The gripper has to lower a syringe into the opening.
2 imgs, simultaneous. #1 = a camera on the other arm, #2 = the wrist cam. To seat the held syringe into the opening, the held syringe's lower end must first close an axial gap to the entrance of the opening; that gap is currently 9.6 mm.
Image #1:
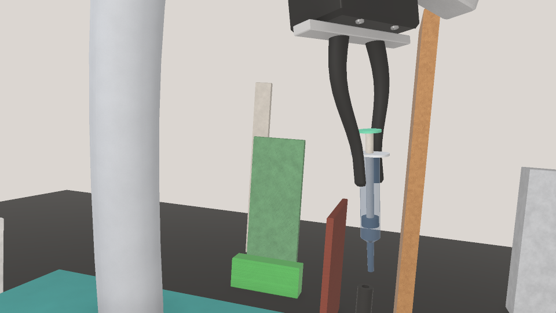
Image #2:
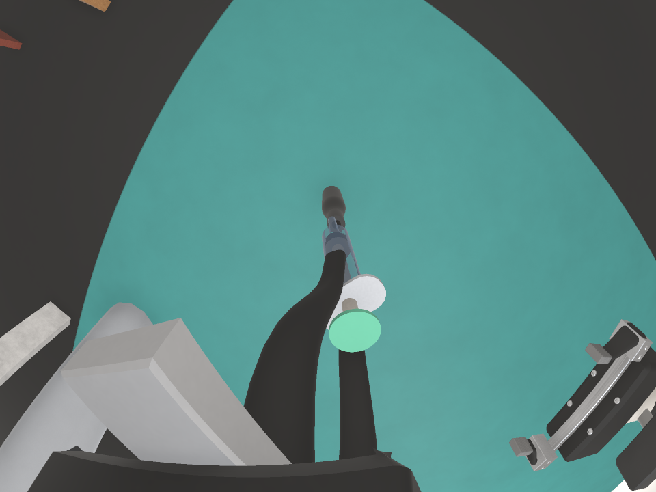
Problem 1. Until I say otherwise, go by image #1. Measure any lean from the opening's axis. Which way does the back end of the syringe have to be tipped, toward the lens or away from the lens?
Away from the lens

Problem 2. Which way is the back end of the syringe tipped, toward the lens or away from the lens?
Toward the lens

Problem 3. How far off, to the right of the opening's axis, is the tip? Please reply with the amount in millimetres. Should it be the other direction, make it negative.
+2.5

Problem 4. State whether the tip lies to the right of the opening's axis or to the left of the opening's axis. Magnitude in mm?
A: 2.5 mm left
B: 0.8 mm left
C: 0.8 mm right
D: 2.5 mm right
D

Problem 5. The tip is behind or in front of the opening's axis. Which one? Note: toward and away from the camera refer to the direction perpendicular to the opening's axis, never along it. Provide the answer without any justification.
behind

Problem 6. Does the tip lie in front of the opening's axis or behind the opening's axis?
behind

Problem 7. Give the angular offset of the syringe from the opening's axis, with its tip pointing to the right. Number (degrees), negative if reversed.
+5

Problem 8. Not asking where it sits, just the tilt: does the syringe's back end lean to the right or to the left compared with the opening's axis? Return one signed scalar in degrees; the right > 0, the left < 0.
-5
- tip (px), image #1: (370, 270)
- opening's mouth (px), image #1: (365, 286)
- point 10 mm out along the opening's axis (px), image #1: (366, 272)
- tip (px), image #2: (331, 219)
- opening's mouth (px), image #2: (336, 224)
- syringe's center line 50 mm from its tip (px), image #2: (340, 261)
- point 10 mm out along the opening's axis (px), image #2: (336, 228)
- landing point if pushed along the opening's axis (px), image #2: (331, 216)
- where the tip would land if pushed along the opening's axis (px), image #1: (369, 284)

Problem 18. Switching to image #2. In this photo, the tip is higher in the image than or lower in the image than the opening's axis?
higher

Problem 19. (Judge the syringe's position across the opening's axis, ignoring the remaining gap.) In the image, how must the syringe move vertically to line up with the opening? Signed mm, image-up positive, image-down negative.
-4.8 mm
